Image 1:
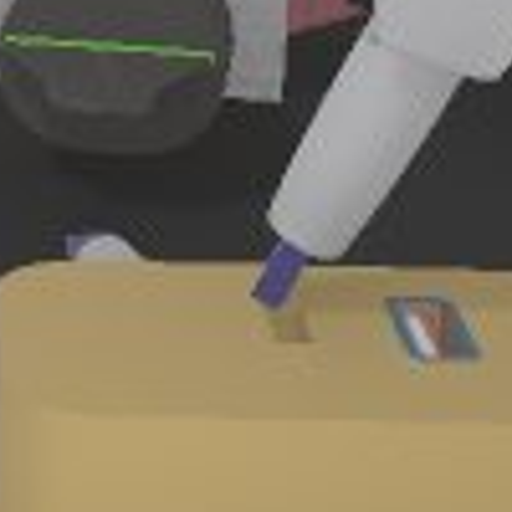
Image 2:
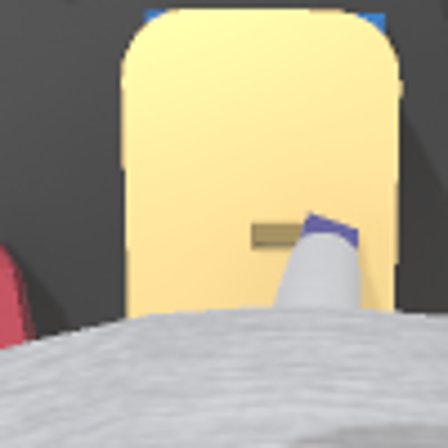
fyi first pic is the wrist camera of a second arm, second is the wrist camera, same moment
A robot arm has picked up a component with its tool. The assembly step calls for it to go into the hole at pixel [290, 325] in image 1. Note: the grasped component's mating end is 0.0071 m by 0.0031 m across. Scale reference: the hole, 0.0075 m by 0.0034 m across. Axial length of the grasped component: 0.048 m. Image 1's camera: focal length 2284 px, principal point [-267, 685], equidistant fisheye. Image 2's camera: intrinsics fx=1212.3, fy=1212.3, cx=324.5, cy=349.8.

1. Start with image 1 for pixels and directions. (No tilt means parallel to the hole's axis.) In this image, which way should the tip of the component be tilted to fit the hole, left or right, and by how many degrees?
Right, 24 degrees
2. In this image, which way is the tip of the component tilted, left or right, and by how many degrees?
Left, 24 degrees
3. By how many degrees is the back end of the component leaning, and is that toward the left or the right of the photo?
24°, toward the right.
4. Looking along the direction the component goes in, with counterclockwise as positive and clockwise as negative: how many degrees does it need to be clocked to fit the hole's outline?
19°
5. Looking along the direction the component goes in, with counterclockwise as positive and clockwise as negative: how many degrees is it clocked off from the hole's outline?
-19°
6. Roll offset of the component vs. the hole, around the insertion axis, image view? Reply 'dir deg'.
cw 19
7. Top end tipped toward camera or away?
toward
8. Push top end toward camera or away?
away
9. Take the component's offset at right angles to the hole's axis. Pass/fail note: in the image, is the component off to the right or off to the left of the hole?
Off to the left
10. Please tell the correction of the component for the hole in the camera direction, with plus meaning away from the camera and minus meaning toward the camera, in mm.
-6.0 mm
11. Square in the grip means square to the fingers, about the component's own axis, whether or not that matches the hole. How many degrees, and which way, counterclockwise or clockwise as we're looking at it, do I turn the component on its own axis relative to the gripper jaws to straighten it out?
18 degrees counterclockwise
